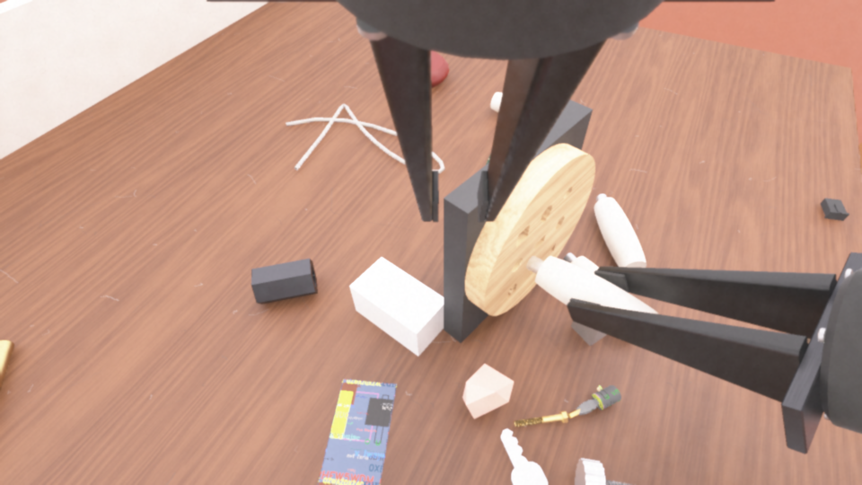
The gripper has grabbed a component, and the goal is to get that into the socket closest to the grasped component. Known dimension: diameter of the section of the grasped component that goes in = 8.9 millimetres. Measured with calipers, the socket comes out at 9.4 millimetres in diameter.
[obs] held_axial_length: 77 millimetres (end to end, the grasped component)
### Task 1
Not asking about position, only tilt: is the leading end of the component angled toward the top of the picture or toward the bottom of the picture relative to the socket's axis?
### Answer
down

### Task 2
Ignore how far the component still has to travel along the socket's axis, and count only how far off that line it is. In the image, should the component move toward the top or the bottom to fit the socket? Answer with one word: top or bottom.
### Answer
bottom

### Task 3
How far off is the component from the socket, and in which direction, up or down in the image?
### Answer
5.8 mm up
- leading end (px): x=530, y=261
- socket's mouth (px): x=517, y=265
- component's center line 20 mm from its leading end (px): x=559, y=278
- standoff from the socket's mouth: 5.5 mm
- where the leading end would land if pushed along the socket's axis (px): x=522, y=257
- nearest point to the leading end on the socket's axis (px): x=524, y=270
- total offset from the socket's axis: 5.8 mm
